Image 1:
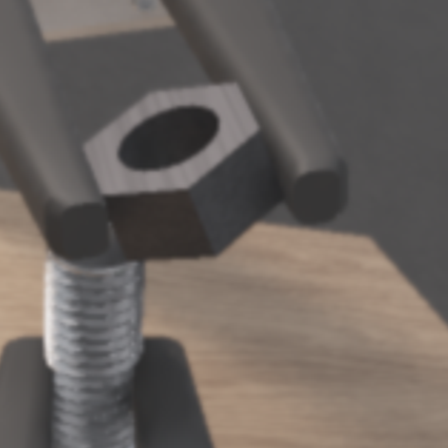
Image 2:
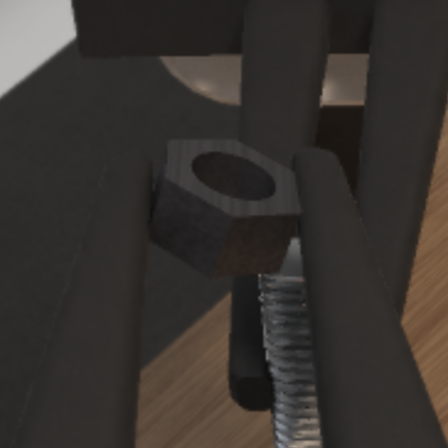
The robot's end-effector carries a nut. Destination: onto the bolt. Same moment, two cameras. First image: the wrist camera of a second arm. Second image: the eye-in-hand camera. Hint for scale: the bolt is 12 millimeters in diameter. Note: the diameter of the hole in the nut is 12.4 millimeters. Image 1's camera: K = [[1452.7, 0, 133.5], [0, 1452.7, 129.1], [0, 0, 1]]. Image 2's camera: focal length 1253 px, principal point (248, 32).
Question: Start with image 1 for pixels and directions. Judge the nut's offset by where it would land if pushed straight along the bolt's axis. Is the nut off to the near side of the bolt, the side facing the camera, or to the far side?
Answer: far
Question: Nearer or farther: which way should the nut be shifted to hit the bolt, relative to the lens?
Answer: Nearer
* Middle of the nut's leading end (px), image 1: (197, 206)
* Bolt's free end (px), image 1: (96, 241)
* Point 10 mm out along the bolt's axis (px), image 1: (99, 169)
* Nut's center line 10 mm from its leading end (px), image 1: (169, 138)
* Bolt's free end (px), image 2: (297, 257)
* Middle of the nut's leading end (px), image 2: (213, 235)
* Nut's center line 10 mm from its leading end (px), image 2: (233, 176)
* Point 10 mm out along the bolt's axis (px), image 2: (292, 194)
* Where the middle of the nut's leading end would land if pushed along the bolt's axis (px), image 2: (216, 262)
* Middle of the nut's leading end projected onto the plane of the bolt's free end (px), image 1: (195, 236)
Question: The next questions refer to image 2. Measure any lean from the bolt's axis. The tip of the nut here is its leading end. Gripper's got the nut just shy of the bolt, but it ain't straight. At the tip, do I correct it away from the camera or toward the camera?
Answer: Toward
